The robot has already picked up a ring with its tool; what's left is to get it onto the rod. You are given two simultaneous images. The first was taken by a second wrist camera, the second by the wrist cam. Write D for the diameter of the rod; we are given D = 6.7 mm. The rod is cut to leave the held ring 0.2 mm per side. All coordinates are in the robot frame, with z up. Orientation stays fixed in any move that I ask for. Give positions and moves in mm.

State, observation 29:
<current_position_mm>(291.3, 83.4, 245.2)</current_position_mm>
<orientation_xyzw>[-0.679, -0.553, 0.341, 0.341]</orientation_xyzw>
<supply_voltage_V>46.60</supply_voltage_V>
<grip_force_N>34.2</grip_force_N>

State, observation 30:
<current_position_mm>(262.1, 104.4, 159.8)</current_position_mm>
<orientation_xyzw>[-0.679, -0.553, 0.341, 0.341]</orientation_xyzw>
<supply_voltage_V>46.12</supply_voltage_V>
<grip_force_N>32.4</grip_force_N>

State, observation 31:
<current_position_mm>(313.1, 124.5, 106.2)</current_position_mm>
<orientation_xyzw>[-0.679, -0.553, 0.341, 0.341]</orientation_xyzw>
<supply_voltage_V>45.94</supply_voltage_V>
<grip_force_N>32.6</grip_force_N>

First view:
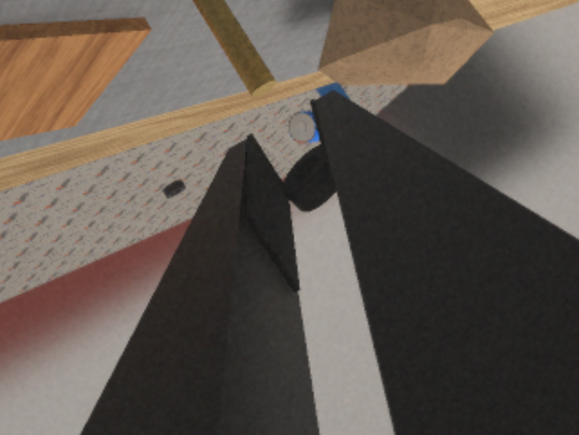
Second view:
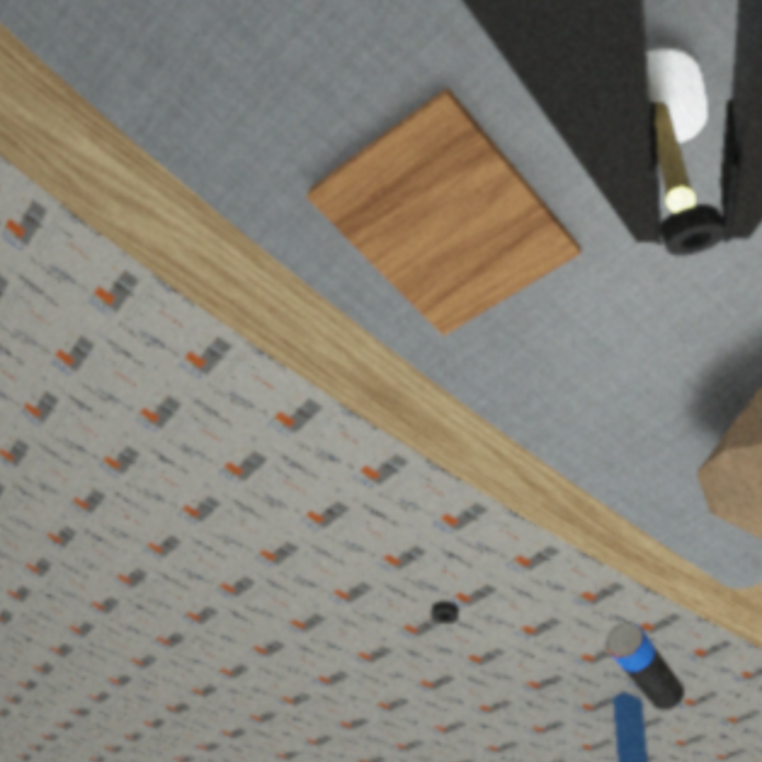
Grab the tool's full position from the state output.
(313.1, 124.5, 106.2)
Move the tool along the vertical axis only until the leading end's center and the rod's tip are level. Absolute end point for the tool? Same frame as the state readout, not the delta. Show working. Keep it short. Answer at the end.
Now at (313.1, 124.5, 106.2)
Move by (0.0, 0.0, -21.4)
x: 313.1 + 0.0 = 313.1
y: 124.5 + 0.0 = 124.5
z: 106.2 - 21.4 = 84.8
Answer: (313.1, 124.5, 84.8)
